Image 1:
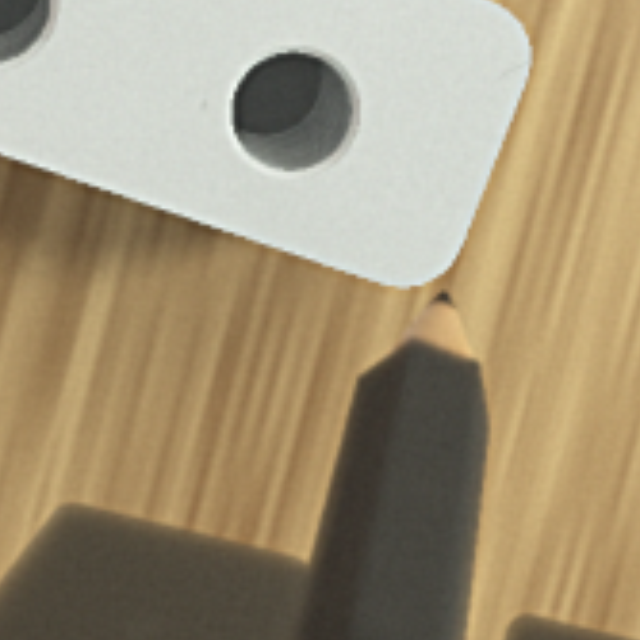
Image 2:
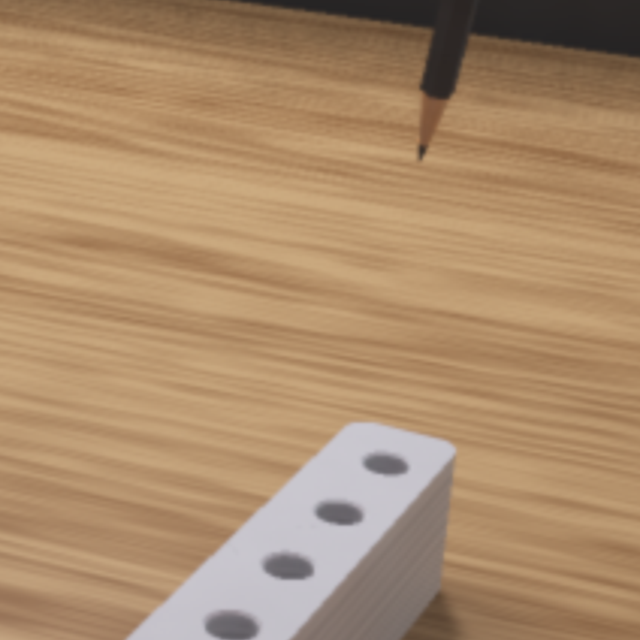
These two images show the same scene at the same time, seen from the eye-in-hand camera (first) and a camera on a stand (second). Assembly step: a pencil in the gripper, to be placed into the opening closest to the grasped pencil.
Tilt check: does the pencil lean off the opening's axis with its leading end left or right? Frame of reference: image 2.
left

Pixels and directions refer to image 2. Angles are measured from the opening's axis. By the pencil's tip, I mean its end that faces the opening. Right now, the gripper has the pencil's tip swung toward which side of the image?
Left

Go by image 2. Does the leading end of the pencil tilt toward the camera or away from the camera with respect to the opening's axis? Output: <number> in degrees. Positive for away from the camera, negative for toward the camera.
13
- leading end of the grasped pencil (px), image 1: (443, 297)
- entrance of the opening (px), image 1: (292, 112)
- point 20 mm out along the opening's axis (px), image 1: (325, 151)
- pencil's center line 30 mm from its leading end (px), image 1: (404, 509)
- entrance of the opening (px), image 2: (386, 463)
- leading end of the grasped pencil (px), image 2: (419, 160)
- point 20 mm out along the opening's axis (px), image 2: (395, 379)
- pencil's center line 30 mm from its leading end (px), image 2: (451, 31)
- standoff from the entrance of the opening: 69 mm
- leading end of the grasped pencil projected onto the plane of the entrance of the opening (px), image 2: (388, 463)
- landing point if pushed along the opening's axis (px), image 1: (295, 118)

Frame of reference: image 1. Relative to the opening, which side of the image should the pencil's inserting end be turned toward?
Left

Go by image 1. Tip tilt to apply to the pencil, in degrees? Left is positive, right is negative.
+14°
